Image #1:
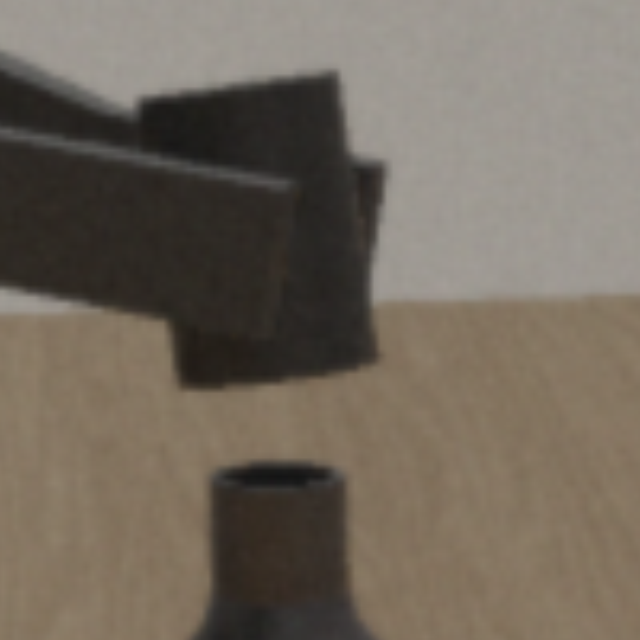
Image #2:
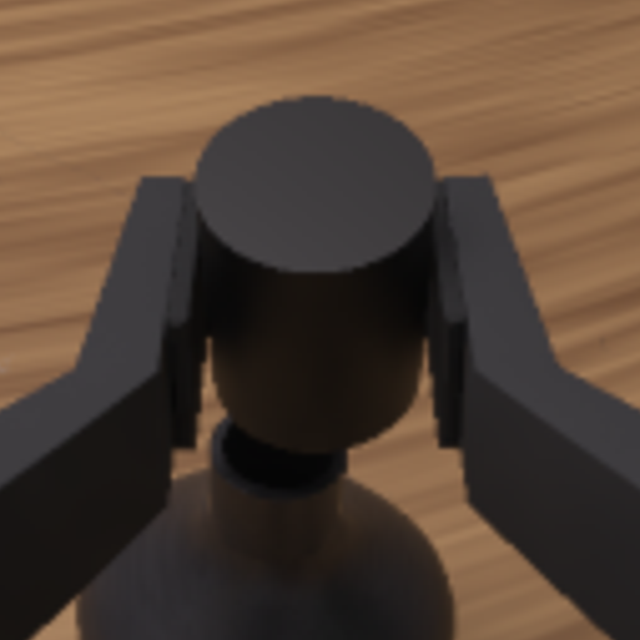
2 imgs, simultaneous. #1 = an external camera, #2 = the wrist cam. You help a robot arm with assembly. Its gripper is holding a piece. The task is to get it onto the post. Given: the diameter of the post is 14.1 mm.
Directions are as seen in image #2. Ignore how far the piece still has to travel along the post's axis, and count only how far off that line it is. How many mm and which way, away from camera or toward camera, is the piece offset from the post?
1.8 mm away from the camera.

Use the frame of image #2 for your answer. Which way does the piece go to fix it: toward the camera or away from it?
Toward the camera, 1.8 mm.

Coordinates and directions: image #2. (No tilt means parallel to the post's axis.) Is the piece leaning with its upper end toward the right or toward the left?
Its upper end is leaning toward the left.

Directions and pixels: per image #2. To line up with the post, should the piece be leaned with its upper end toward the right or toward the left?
Its upper end should be leaned toward the right.

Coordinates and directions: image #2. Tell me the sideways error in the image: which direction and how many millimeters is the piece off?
Right, 3.0 mm

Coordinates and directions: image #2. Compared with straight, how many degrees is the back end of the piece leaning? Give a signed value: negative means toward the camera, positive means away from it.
-8°

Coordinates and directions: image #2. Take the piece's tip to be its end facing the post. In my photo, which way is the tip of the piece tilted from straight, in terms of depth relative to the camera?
Away from the camera

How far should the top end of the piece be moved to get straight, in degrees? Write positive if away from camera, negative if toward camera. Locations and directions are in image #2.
+8°
